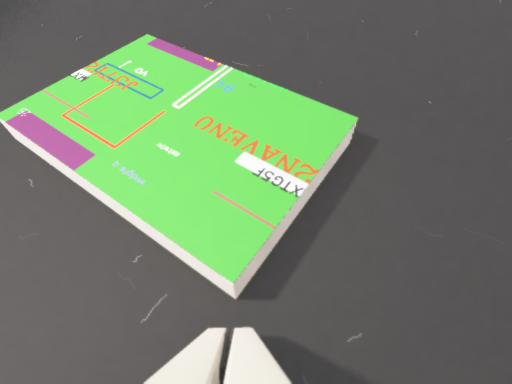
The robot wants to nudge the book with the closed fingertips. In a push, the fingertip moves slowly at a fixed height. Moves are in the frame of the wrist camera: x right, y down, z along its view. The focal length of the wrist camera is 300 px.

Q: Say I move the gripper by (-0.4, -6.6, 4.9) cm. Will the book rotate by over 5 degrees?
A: Yes.

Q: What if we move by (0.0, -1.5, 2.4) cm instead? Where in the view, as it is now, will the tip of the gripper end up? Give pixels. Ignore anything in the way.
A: (235, 278)
